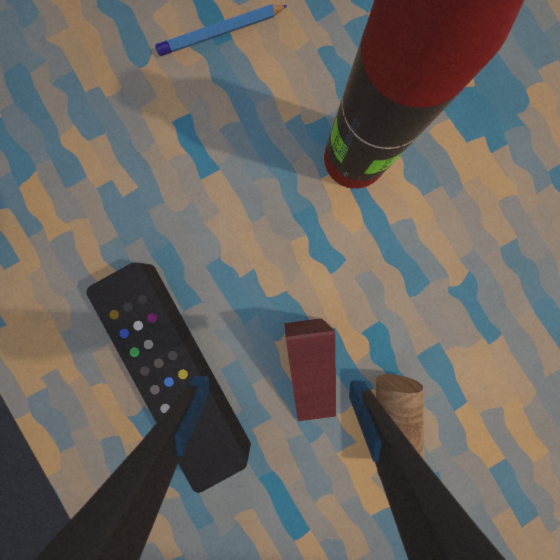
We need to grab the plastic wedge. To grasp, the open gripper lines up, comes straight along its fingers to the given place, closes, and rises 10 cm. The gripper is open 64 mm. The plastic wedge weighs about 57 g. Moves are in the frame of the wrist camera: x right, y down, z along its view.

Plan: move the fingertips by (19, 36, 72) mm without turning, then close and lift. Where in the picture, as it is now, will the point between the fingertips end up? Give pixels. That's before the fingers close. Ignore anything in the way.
(303, 389)

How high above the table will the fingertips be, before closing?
11 mm

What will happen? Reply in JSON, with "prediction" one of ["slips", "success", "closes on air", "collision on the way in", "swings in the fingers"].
{"prediction": "success"}

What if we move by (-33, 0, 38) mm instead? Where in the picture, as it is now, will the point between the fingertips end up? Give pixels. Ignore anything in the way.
(226, 357)

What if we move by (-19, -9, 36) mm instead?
(248, 344)

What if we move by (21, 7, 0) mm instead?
(325, 402)

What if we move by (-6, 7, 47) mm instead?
(270, 363)

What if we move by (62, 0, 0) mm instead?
(415, 386)

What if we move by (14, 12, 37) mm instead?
(302, 377)
